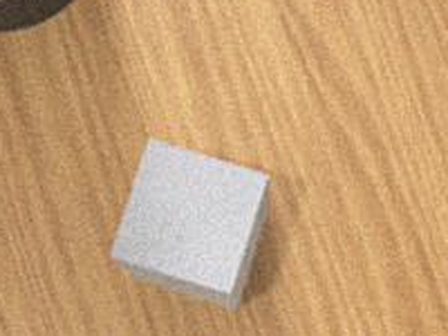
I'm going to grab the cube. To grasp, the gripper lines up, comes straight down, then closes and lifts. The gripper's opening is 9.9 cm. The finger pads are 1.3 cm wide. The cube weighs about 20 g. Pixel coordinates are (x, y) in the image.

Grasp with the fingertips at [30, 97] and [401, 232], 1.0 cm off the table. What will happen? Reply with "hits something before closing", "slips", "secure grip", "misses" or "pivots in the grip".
secure grip
